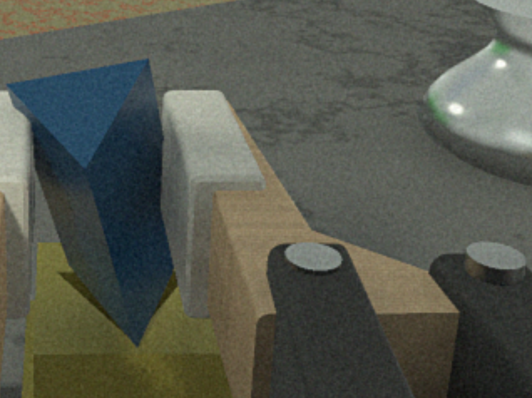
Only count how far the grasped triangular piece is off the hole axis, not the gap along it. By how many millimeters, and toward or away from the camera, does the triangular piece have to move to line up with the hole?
7 mm away from the camera.
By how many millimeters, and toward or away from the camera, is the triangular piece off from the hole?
7 mm toward the camera.
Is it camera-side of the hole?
Yes.
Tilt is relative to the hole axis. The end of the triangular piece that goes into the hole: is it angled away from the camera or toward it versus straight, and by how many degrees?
Away from the camera, 27°
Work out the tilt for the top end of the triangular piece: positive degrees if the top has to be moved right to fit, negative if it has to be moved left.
+9°
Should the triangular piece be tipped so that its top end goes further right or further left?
right
